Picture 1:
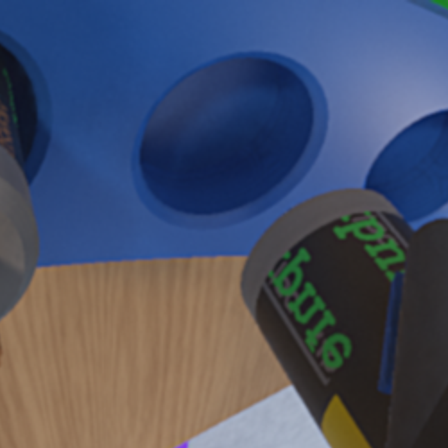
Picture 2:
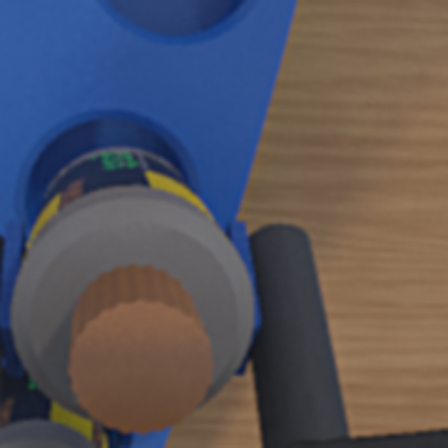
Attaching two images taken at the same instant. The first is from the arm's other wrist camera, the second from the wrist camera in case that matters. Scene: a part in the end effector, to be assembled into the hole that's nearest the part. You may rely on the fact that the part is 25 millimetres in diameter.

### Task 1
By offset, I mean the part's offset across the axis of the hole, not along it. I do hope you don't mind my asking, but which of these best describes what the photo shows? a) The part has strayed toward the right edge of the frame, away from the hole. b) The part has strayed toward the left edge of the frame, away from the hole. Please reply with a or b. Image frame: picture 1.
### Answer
a
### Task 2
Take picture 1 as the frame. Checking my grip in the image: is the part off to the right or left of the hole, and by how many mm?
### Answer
Right, 0.8 mm
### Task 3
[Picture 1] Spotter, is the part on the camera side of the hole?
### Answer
No
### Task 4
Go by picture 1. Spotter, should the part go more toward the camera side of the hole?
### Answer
Yes
